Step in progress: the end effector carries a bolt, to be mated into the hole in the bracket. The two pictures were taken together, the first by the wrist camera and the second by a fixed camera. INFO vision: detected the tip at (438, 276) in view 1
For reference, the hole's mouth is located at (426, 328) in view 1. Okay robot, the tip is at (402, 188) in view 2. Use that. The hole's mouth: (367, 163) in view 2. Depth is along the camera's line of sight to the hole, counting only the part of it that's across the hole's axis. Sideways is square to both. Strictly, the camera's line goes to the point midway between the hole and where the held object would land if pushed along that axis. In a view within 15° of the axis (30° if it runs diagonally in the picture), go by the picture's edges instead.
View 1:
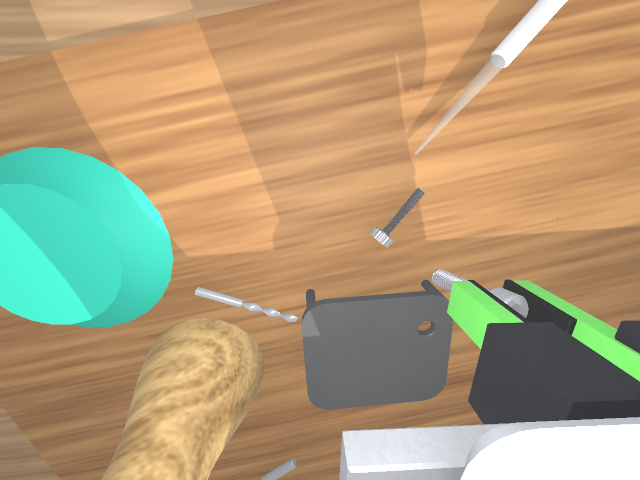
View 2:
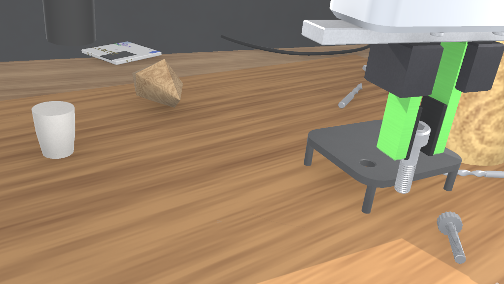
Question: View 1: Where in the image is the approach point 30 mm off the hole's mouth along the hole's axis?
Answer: (460, 375)
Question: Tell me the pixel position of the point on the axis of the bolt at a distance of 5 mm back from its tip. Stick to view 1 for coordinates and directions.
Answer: (446, 280)
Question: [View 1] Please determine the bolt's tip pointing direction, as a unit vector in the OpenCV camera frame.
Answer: [-0.22, -0.18, 0.96]
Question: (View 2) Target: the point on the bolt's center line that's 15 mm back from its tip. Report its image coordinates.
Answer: (407, 166)
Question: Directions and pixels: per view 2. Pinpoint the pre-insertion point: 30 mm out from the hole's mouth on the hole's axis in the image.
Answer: (378, 113)
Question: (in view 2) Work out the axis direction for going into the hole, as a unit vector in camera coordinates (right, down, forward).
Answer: [-0.08, 0.89, 0.44]
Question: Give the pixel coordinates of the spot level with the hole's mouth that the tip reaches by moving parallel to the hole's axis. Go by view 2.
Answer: (401, 190)
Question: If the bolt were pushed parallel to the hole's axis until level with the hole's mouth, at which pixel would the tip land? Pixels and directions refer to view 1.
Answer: (437, 275)
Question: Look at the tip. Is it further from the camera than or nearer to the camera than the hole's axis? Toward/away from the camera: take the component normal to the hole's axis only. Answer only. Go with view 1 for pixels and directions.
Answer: nearer
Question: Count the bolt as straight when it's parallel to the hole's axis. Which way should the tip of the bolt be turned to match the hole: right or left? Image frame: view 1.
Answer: Right
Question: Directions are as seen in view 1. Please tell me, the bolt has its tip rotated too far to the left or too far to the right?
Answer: Too far to the left.
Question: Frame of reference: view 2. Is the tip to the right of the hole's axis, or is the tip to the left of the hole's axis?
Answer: right
